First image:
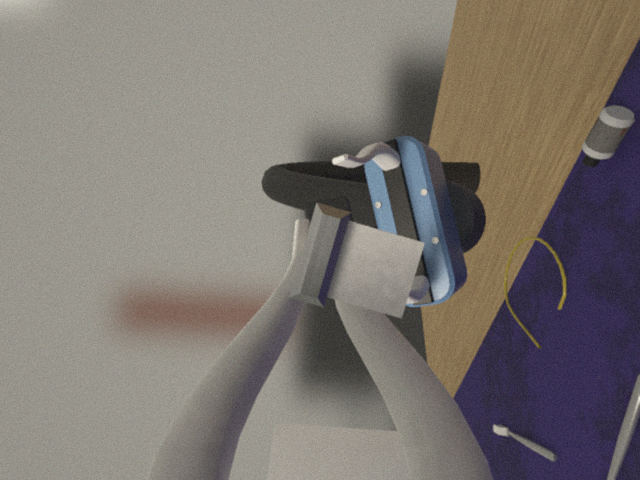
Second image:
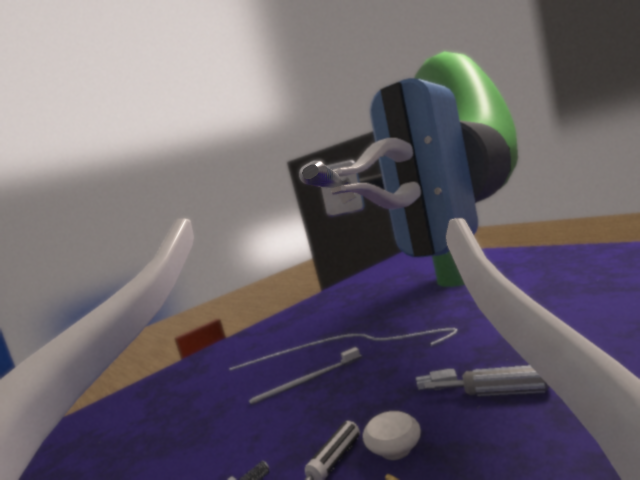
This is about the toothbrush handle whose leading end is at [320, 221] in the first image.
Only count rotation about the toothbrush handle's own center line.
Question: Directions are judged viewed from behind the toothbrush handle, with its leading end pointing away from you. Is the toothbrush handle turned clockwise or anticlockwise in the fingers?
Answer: clockwise

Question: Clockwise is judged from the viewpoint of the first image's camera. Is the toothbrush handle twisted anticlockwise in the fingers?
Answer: no

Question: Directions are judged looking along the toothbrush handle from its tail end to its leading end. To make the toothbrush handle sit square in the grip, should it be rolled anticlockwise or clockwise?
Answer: anticlockwise
